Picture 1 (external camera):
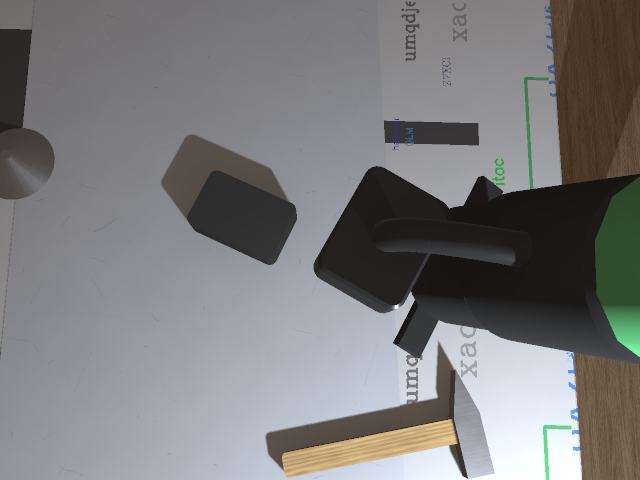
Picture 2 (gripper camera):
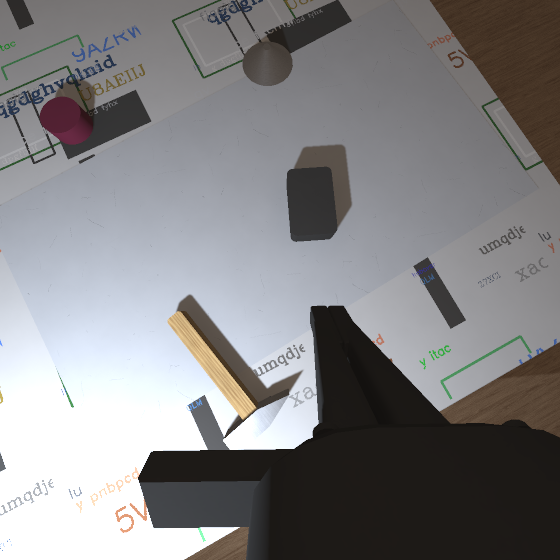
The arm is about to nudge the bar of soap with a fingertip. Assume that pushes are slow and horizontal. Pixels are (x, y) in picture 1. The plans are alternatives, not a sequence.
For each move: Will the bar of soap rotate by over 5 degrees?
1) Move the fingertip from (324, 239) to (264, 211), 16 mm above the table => Yes
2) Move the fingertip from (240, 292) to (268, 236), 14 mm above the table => Yes
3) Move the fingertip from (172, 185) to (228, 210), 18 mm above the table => No
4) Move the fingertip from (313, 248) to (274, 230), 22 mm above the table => No
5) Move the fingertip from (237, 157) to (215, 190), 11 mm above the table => Yes
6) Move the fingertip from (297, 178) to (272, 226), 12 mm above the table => Yes
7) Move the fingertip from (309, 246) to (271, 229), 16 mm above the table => No
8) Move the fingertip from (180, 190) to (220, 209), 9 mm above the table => No
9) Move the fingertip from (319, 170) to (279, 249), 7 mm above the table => Yes
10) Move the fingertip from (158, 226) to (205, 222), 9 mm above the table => No
